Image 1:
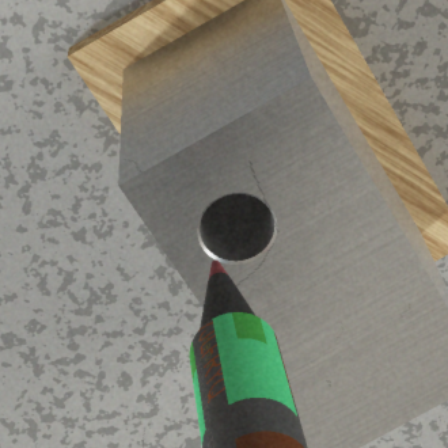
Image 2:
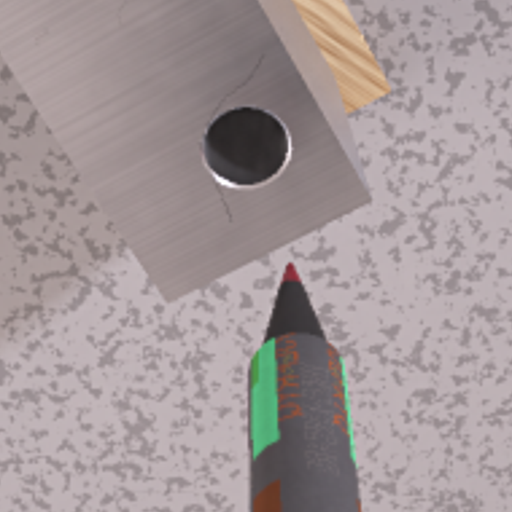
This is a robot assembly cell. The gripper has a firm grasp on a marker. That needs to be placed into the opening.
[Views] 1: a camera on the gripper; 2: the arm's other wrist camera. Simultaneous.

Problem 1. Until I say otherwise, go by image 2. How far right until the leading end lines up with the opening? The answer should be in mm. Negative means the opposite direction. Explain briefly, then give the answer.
Leading end at (290, 266), opening at (246, 148)
Gap along the axis ≈ 24.9 mm
Pushed straight in, it lands at (278, 191)
Its miss has a component of 27.1 px right
Scale that way ≈ 6.42 px/mm
Offset = 27.1 / 6.42 = 4.2 mm
Answer: -4.2
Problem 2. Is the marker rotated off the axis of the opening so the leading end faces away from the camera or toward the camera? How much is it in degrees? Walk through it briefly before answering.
If it were straight, the marker would be seen about 29° from end-on
It's seen about 31° from end-on
Its rear end leans 31 - 29 = 2° away from the camera, so its leading end points toward the camera
Answer: 2 degrees toward
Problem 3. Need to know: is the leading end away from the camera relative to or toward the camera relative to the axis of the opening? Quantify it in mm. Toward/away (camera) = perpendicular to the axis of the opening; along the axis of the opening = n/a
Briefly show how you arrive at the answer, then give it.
Image 2: leading end at (290, 266), opening at (246, 148)
Image 1: leading end at (215, 263), opening at (237, 229)
Let g be the gap along the axis, d the offset away from image 2's camera, and s the offset to the right in image 2
s ≈ 4.2 mm
In image 2 it looks 17.1 mm out along the axis: 0.4 g + 0.92 d - 0.03 s = 17.1
In image 1 it looks 4.5 mm out along the axis: 0.47 g - 0.88 d - 0.01 s = 4.5
Solving: g = 24.7 mm, d = 8.0 mm
Answer: 8.0 mm away
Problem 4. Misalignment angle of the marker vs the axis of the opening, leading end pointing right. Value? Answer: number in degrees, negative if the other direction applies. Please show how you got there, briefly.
Leading end at (290, 266)
50 mm back along its center line: (304, 504)
If it were straight, that would be at (323, 491)
The difference has a component of 19.9 px left
At about 9.46 px/mm, that's 19.9 / 9.46 = 2.1 mm
Its rear end leans asin(2.1 / 50) = 2° that way, so its leading end points right
Answer: 2
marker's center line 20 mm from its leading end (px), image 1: (229, 330)
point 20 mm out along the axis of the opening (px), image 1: (247, 287)
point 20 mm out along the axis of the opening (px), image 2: (251, 204)
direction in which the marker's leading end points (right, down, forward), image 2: [-0.02, -0.43, 0.90]
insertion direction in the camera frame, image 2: [-0.05, -0.40, 0.91]
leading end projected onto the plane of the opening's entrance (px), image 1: (206, 191)
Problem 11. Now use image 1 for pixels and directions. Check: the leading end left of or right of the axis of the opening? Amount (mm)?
4.3 mm left
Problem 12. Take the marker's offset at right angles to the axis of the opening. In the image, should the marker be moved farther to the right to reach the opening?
Yes
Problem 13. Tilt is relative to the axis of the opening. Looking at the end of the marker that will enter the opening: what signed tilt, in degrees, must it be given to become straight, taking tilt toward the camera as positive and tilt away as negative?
2°
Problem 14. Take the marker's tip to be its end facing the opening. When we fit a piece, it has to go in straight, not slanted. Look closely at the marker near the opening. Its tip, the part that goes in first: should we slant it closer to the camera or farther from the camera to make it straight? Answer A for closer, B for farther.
A
